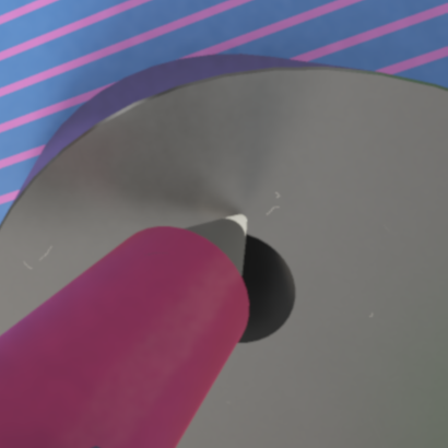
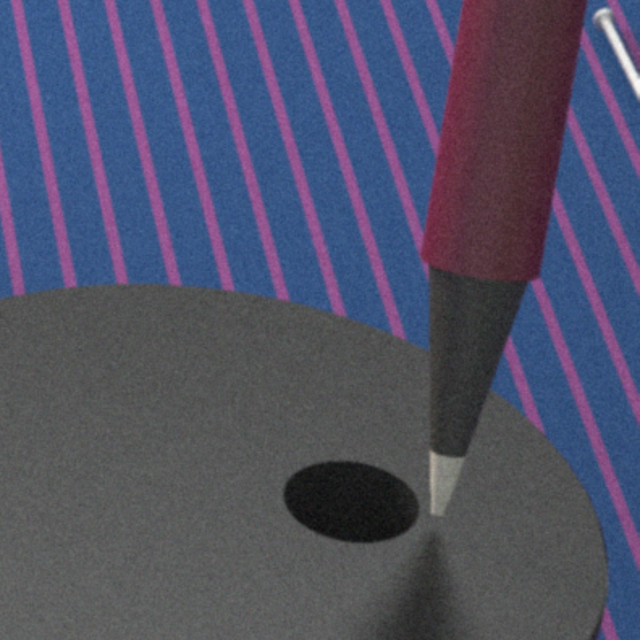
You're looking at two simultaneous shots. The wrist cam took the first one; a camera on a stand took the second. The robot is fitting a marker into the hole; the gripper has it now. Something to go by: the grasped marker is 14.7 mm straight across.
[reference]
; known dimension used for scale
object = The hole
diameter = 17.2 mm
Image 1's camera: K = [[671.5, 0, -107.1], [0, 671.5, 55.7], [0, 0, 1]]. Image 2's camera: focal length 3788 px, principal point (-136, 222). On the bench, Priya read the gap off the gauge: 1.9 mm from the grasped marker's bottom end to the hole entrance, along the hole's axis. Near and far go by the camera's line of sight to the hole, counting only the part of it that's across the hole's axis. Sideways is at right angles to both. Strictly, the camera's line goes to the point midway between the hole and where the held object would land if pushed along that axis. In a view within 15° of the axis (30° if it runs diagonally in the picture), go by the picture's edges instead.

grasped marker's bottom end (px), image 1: (241, 219)
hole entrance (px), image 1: (231, 287)
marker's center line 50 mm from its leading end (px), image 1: (115, 358)
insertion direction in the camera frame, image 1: [0.31, -0.03, 0.95]
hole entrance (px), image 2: (351, 501)
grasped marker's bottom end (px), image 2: (437, 513)
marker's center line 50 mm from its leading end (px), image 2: (504, 124)
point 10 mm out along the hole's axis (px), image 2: (361, 437)
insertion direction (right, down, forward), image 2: [-0.05, 0.84, 0.54]
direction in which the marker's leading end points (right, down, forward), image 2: [-0.13, 0.97, 0.21]
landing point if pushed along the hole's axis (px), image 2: (435, 525)
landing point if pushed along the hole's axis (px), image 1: (238, 216)
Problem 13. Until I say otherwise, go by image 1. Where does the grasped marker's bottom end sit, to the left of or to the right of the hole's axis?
right
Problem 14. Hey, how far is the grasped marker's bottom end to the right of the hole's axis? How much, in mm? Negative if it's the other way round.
6.1
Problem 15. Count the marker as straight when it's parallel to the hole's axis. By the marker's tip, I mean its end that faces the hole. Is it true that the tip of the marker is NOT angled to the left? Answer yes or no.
yes
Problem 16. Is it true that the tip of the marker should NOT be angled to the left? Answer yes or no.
no
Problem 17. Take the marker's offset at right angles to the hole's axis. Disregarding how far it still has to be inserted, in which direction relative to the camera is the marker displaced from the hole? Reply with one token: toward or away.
toward
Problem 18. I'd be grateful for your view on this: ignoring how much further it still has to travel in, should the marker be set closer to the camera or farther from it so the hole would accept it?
farther
